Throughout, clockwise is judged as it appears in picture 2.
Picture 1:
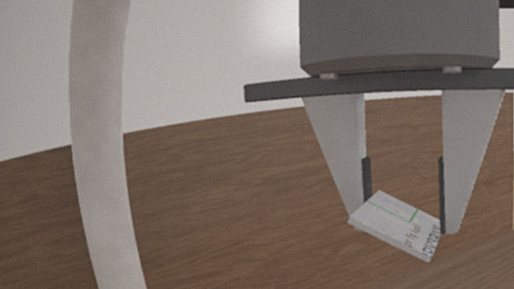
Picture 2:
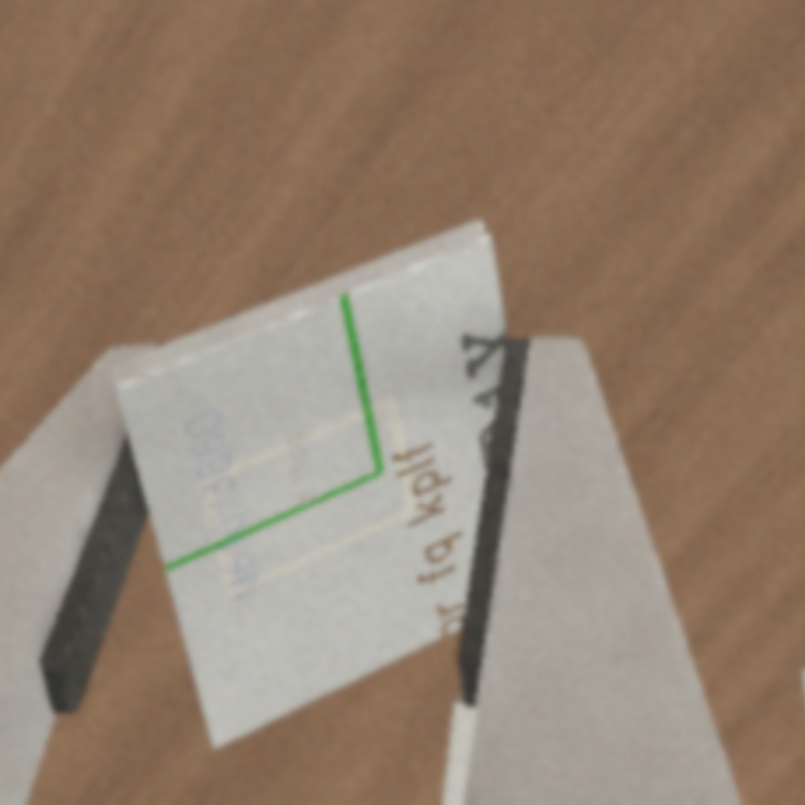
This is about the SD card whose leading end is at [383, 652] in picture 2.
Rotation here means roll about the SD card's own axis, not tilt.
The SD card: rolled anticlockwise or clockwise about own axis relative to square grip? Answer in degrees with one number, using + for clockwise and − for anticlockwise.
-27
